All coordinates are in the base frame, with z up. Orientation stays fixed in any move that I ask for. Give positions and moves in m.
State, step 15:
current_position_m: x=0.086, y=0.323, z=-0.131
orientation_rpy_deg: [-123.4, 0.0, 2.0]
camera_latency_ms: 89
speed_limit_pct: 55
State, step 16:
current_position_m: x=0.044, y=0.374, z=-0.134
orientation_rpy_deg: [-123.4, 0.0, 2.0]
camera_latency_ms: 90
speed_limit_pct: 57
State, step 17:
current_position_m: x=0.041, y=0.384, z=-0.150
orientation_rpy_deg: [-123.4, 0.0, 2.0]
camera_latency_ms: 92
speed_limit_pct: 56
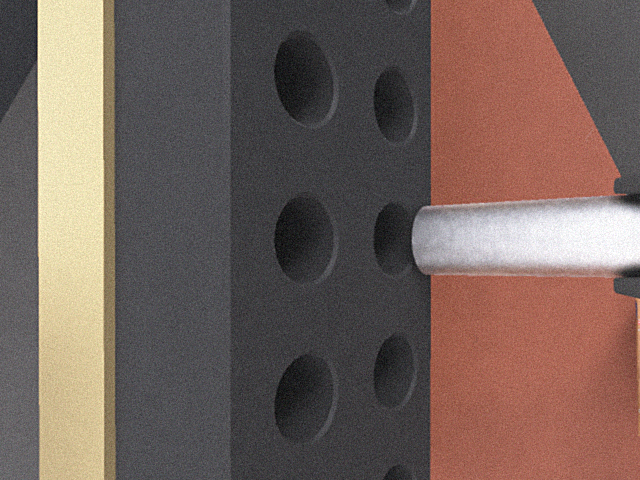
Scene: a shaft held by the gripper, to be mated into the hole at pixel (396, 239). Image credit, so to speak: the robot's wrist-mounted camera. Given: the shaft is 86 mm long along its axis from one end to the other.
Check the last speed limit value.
56%
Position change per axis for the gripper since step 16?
x=-0.003, y=0.010, z=-0.016
